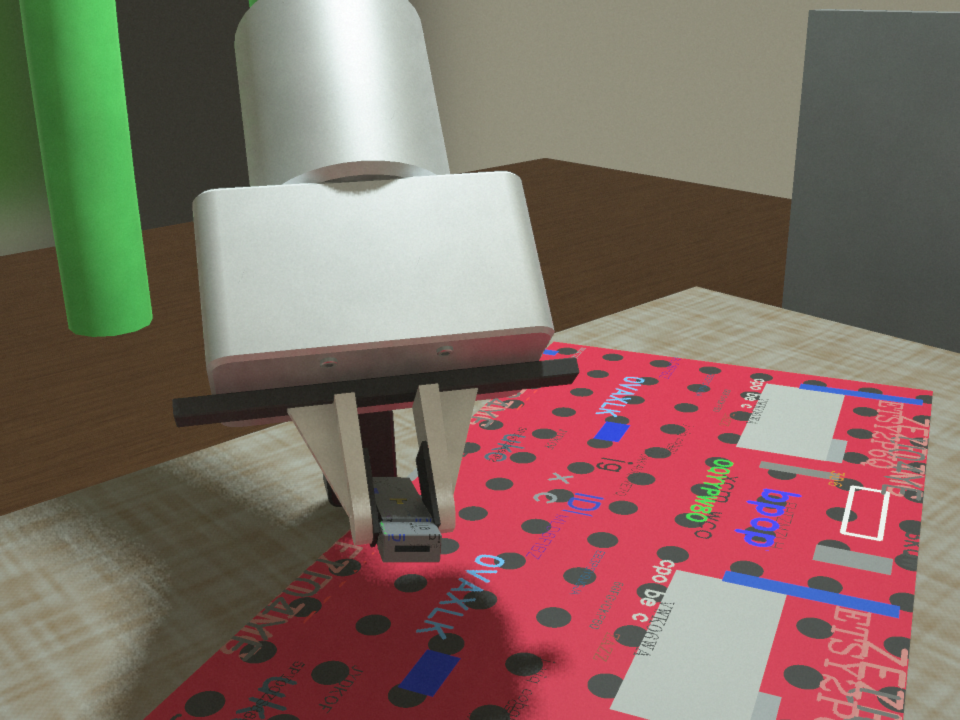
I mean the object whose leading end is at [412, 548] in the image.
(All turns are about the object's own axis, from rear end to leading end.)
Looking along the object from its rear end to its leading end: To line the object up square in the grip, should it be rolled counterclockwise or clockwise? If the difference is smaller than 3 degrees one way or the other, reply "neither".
Clockwise
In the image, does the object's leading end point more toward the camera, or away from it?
Toward
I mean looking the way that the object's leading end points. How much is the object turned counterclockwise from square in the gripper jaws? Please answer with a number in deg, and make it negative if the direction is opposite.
8.1
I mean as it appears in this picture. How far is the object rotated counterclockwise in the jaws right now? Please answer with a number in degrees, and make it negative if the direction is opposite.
-8.1
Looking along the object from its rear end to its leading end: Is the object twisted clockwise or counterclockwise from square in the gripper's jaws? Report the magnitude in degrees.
8.1 degrees counterclockwise
